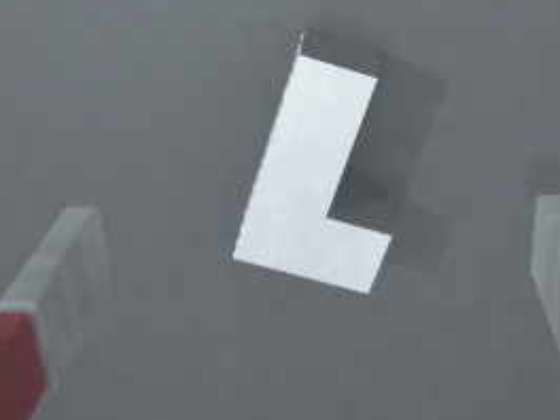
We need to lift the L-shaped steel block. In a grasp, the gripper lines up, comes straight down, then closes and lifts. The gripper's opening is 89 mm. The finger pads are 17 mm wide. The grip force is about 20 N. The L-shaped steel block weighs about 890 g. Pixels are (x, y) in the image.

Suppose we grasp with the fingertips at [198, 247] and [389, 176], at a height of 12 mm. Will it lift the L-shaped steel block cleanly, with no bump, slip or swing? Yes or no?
Yes
